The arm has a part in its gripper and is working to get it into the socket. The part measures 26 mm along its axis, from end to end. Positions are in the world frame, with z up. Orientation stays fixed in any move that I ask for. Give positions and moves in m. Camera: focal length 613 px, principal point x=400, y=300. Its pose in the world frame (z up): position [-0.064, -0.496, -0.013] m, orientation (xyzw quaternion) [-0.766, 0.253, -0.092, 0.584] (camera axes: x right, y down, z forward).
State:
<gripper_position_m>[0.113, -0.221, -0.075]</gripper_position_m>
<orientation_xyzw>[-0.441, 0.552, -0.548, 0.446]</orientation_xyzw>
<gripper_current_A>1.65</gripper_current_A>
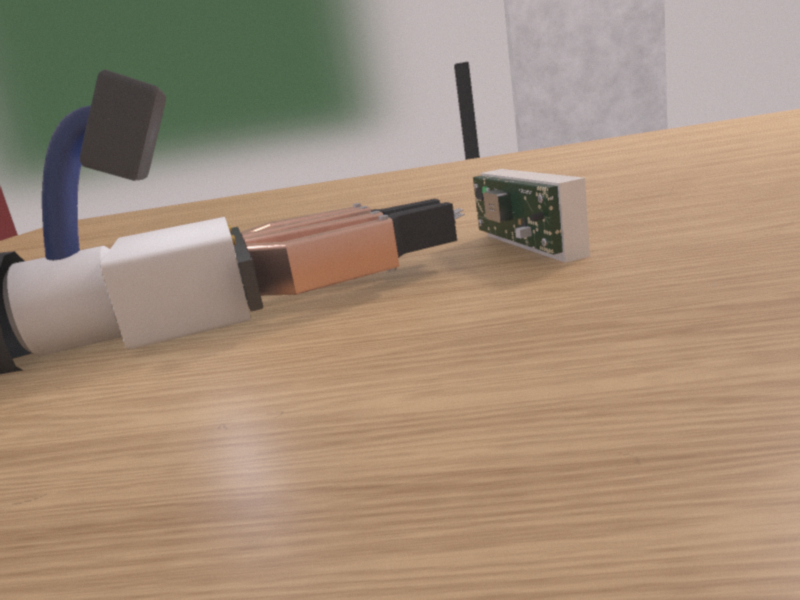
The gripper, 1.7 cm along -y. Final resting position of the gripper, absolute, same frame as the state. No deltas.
[0.113, -0.238, -0.075]
